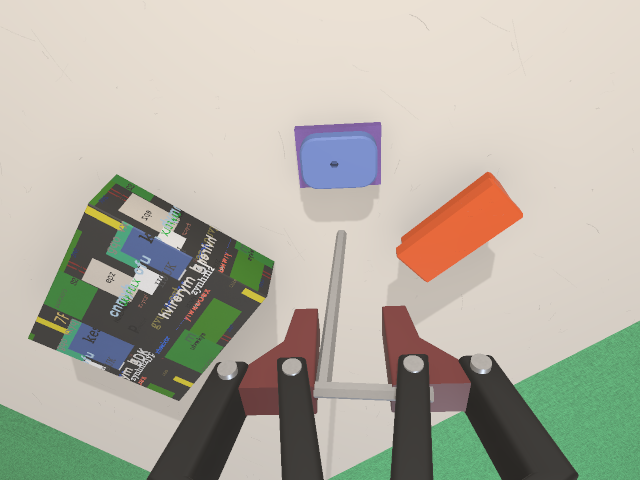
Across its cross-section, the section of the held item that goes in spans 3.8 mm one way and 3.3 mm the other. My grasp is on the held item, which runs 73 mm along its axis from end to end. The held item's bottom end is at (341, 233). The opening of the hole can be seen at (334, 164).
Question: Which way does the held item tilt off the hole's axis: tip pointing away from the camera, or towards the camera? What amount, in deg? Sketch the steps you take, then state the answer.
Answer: Tip at (341, 233)
50 mm back along its center line: (330, 326)
If it were straight, that would be at (341, 333)
The difference has a component of 6.4 px towards the camera
At about 2.6 px/mm, that's 6.4 / 2.6 = 2.5 mm
Its tail end leans asin(2.5 / 50) = 3° that way, so its tip points away from the camera
Answer: 3° away
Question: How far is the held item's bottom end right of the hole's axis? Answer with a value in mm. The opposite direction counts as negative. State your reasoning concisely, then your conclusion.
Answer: Tip at (341, 233), hole at (334, 164)
Gap along the axis ≈ 66.7 mm
Pushed straight in, it lands at (341, 159)
Its miss has a component of 7.2 px right
Scale that way ≈ 2.0 px/mm
Offset = 7.2 / 2.0 = 3.6 mm
Answer: +3.6
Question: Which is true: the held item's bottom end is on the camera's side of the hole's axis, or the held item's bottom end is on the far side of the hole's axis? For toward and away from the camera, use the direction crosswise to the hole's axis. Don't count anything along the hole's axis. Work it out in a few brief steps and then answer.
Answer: Tip at (341, 233), hole at (334, 164)
Gap along the axis ≈ 66.7 mm
Pushed straight in, it lands at (341, 159)
Its miss has a component of 5.1 px towards the camera
Scale that way ≈ 1.85 px/mm
Offset = 5.1 / 1.85 = 2.8 mm
Answer: Camera's side
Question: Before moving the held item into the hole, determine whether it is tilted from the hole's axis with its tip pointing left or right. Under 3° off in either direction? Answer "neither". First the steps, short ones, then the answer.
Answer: Tip at (341, 233)
50 mm back along its center line: (330, 326)
If it were straight, that would be at (341, 333)
The difference has a component of 11.6 px left
At about 3.65 px/mm, that's 11.6 / 3.65 = 3.2 mm
Its tail end leans asin(3.2 / 50) = 4° that way, so its tip points right
Answer: Right
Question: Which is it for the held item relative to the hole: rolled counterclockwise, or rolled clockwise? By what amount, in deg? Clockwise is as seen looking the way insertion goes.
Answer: Can't tell exactly from this view: somewhere between 7° clockwise and 26° counterclockwise. A closer look or another angle would help.
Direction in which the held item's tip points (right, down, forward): [0.10, -0.51, 0.86]
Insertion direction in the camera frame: [0.03, -0.55, 0.83]
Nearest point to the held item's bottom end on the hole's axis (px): (331, 239)
